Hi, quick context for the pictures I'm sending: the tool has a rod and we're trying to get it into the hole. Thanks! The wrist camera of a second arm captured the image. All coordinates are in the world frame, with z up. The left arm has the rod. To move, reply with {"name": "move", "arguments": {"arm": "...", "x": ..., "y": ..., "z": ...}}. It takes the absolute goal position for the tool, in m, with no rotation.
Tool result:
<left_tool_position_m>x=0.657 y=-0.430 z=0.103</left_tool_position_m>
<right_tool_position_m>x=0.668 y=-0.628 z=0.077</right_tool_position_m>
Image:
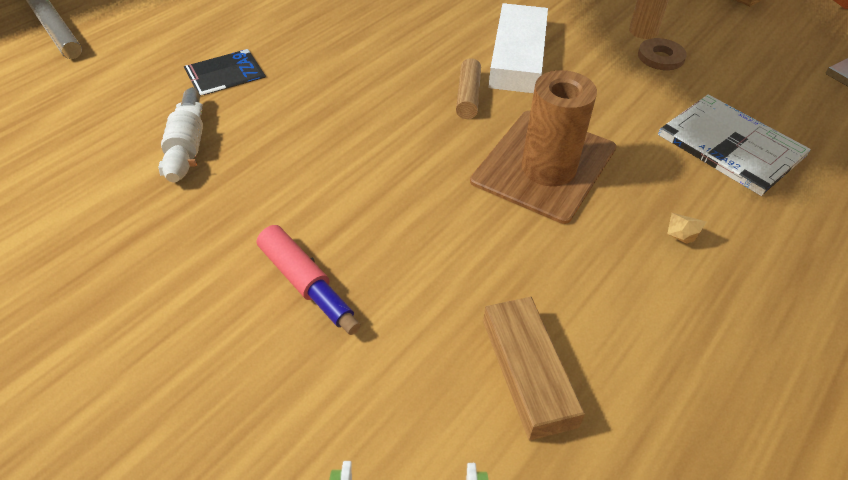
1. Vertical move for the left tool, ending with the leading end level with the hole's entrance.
{"name": "move", "arguments": {"arm": "left", "x": 0.657, "y": -0.430, "z": 0.075}}
